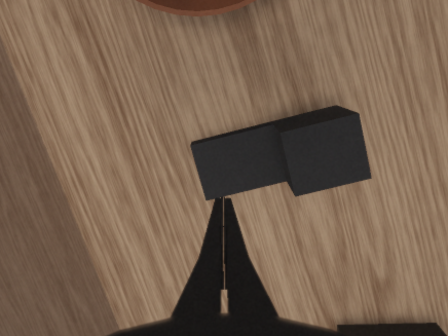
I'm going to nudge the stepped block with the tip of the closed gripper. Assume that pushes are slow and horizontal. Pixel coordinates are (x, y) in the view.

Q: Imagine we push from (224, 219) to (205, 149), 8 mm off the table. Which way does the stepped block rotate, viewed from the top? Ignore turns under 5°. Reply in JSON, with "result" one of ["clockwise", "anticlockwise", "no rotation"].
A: {"result": "clockwise"}
